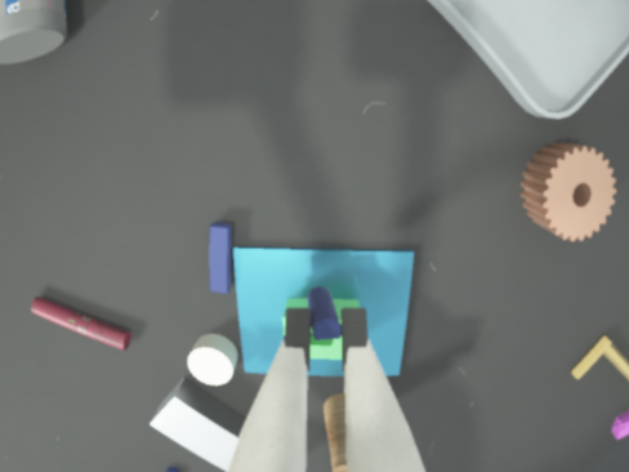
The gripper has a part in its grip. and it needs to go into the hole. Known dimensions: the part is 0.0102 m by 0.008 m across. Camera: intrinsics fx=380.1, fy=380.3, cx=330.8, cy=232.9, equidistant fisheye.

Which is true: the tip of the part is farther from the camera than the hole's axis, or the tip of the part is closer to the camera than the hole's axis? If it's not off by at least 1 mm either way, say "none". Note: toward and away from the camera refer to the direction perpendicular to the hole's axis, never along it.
Closer

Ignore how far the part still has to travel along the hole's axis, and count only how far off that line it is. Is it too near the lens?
Yes

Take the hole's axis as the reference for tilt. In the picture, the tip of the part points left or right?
left

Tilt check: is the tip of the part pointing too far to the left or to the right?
left

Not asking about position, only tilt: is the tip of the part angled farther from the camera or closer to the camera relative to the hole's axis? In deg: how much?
Farther, 6 deg
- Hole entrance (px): [321, 339]
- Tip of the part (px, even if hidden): [319, 297]
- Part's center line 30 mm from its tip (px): [326, 327]
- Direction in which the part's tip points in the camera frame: [-0.12, -0.20, 0.97]
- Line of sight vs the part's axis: 22 deg
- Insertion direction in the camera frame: [0.00, -0.30, 0.95]
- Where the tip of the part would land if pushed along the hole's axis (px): [319, 293]
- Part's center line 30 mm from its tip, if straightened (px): [316, 335]
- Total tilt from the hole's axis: 9 deg
